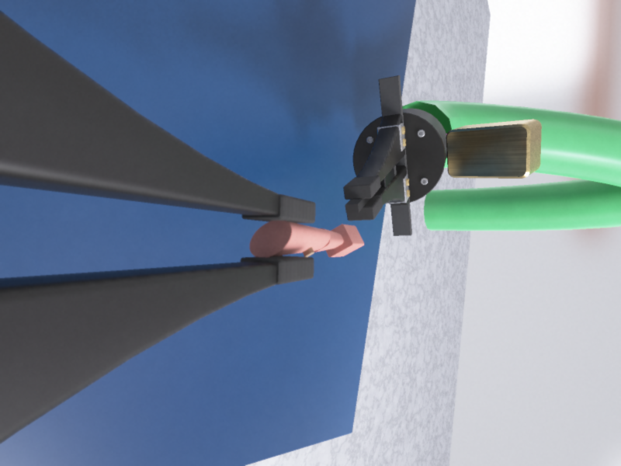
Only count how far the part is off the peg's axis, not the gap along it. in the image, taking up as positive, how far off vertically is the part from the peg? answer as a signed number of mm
-12.9 mm
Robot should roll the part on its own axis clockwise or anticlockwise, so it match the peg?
clockwise
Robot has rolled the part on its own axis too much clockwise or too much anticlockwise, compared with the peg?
anticlockwise
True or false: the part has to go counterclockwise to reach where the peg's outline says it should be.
False.
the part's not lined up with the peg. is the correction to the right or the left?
to the left
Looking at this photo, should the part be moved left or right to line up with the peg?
It should be moved left.
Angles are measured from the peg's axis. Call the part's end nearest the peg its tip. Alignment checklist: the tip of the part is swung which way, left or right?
right
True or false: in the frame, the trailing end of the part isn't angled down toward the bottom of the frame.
True
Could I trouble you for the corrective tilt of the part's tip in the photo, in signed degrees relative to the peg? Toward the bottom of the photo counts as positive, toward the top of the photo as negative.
-21°
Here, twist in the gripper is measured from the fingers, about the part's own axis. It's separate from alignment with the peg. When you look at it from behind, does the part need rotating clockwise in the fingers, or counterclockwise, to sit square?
clockwise
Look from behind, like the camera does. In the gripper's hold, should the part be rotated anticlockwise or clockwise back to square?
It should be rotated clockwise by 29 degrees.
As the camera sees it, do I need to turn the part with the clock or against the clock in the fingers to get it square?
with
